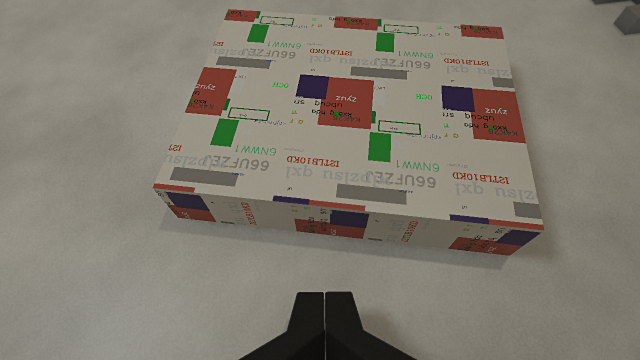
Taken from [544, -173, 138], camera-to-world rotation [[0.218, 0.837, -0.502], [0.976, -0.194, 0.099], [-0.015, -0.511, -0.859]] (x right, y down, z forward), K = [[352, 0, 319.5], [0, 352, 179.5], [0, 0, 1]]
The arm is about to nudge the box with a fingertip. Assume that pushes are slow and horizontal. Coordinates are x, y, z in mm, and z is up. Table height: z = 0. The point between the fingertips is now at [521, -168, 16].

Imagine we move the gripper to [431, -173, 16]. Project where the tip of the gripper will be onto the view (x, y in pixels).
[269, 110]

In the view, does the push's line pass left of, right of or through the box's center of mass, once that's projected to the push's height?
Left of it

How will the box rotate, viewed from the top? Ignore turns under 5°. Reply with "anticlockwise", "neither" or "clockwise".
clockwise
